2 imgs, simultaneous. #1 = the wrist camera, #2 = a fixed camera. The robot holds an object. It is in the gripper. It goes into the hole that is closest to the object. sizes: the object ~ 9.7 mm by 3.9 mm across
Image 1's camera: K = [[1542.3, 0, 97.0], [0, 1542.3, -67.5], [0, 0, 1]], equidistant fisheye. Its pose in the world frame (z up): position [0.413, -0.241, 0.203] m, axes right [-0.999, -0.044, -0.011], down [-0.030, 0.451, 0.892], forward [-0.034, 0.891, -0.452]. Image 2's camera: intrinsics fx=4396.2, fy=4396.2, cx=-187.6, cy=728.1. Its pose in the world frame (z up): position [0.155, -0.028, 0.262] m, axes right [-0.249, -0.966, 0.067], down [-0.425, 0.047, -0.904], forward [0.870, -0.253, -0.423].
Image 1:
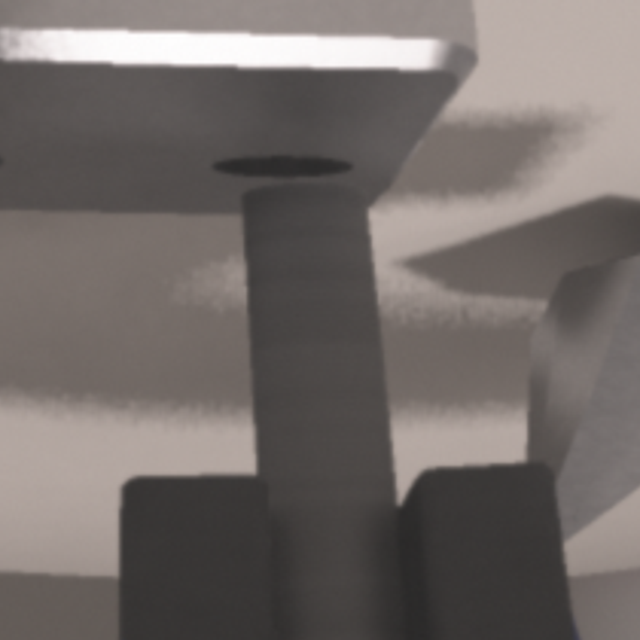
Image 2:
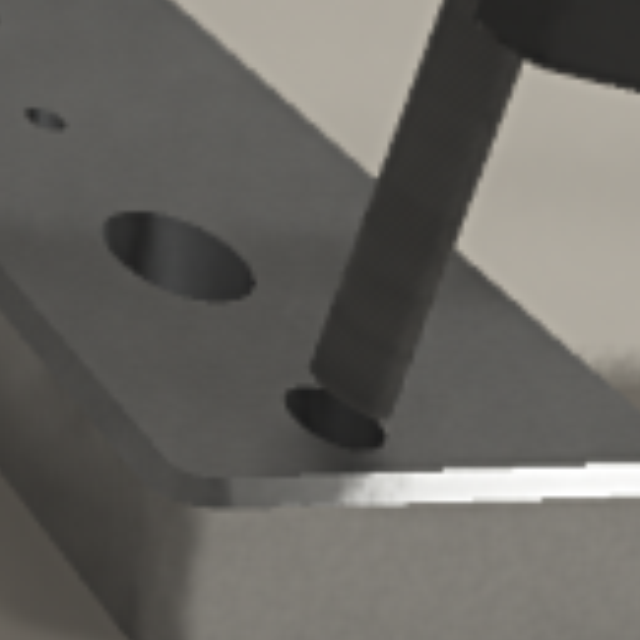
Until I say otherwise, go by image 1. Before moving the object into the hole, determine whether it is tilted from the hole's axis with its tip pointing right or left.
left

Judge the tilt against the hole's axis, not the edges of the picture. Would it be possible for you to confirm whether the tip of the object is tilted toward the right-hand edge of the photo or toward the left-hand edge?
It is tilted toward the left-hand edge.

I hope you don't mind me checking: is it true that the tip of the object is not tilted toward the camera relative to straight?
Yes

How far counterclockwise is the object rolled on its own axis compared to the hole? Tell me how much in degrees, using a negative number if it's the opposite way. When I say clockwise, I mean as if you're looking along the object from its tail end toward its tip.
3

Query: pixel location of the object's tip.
(304,195)

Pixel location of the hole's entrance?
(282,167)

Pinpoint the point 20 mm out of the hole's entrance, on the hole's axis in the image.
(289,425)

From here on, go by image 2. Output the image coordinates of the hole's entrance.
(334,418)

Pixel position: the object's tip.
(349,392)

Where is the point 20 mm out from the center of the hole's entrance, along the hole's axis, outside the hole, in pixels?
(373,110)

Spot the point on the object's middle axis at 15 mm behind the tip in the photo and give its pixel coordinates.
(432,166)

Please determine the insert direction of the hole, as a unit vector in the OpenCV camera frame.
[-0.07, 0.90, 0.42]

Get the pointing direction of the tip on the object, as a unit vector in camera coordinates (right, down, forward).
[-0.30, 0.89, 0.35]

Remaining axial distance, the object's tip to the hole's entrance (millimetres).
2 mm

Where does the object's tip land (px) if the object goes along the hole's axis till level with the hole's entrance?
(344,427)

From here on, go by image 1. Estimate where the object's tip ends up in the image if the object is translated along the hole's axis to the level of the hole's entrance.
(302,166)

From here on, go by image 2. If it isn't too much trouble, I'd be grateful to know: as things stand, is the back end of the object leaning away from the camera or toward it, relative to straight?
Away
